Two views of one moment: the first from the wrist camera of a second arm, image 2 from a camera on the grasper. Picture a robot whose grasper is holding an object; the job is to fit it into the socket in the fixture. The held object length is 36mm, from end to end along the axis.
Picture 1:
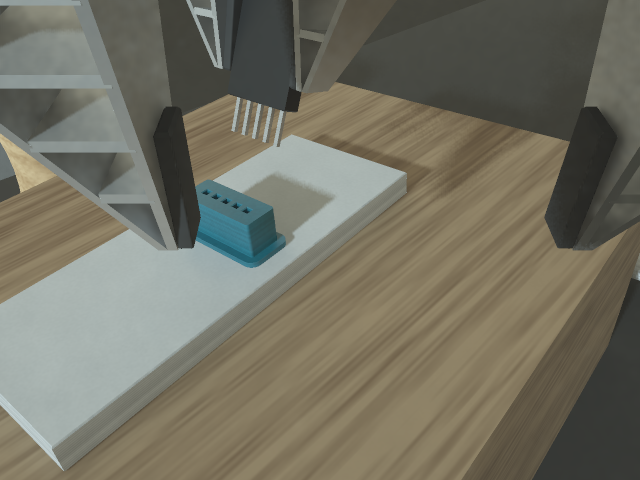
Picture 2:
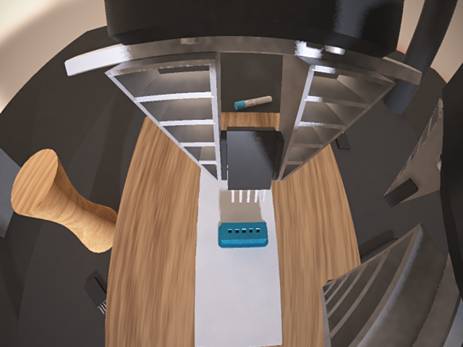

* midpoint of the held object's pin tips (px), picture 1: (254, 138)
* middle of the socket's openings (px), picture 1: (226, 200)
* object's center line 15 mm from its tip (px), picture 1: (266, 73)
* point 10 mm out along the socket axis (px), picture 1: (219, 164)
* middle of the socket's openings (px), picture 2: (244, 230)
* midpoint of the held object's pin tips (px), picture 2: (248, 201)
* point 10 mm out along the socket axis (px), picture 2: (245, 224)
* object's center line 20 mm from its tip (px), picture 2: (250, 164)
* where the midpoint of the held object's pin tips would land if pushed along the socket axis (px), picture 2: (246, 211)
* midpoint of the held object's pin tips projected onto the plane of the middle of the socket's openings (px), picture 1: (261, 183)
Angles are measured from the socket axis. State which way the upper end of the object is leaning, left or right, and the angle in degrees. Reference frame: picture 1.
Right, 19 degrees
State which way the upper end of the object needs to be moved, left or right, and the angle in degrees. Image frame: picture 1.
Left, 19 degrees
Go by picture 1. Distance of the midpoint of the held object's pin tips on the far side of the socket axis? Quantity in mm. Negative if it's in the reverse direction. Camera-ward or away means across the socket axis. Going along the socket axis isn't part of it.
5.5
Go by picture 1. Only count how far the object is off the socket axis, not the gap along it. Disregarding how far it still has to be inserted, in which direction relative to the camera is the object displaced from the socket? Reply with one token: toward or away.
away
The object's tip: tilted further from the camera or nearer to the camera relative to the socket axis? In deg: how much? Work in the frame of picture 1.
17° nearer
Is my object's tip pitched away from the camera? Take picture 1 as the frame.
No.
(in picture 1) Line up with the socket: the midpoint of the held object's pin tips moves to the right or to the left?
left
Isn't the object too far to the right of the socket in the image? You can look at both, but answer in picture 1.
Yes
